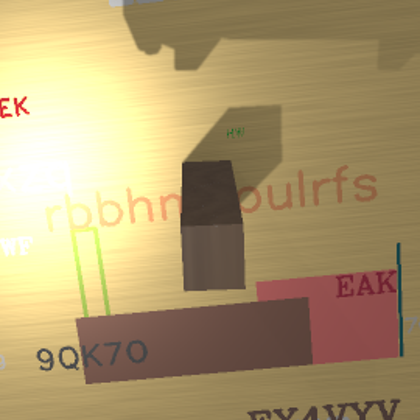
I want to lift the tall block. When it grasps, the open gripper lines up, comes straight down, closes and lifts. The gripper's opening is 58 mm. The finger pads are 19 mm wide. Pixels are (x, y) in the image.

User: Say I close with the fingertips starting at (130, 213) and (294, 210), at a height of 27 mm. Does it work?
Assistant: Yes.
